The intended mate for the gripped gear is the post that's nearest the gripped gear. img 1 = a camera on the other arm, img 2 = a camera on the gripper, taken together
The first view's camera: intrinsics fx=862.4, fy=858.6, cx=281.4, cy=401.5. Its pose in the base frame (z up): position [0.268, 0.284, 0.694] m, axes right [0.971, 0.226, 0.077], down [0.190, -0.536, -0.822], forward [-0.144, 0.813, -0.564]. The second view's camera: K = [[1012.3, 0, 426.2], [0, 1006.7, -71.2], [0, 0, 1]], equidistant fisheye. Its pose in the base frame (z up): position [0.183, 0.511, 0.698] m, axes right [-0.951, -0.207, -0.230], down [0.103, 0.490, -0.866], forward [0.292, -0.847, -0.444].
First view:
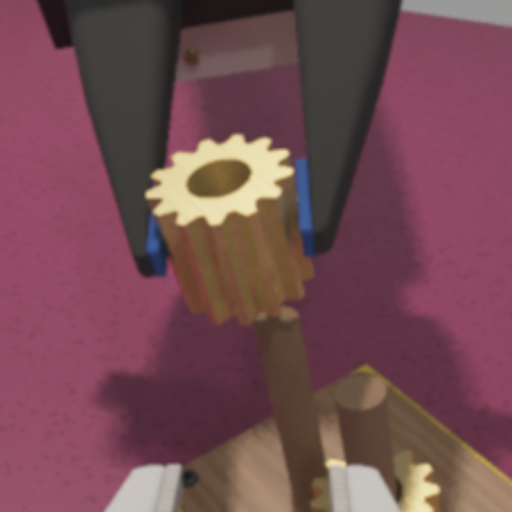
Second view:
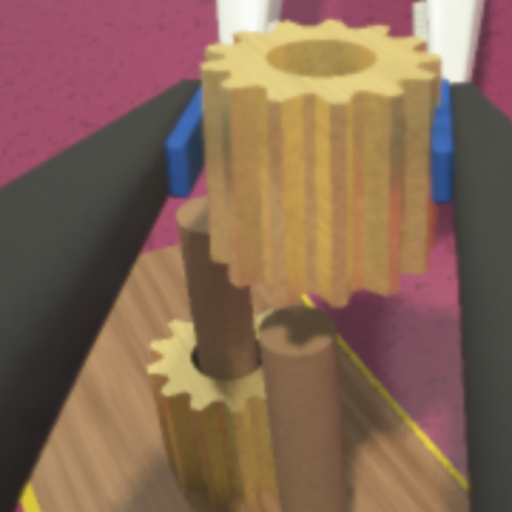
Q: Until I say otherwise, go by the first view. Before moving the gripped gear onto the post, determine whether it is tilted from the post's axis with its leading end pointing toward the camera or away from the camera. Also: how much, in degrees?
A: away, 5°
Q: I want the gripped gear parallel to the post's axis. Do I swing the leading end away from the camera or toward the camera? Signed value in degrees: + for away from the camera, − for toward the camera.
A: -5
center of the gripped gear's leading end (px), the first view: (247, 279)
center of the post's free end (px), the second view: (296, 330)
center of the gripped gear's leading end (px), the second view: (322, 245)
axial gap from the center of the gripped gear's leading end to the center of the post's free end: 12.3 mm
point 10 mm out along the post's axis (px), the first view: (267, 281)
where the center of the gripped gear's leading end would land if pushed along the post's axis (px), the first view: (258, 327)
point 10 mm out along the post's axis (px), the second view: (291, 267)
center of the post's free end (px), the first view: (276, 320)
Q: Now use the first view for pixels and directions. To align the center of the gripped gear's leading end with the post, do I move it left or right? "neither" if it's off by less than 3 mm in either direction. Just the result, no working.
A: right
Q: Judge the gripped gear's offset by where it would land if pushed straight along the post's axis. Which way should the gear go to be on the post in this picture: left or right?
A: right
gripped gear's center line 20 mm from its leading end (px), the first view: (223, 196)
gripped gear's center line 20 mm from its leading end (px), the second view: (321, 90)
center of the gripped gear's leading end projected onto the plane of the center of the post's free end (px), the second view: (327, 322)
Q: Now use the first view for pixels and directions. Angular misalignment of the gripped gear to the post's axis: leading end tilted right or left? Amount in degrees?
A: right, 2°
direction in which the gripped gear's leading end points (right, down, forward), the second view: [-0.03, 0.97, 0.22]
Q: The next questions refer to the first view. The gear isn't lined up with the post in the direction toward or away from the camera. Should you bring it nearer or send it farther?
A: Farther
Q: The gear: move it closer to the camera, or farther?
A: Farther
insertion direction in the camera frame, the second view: [0.00, 0.95, 0.32]
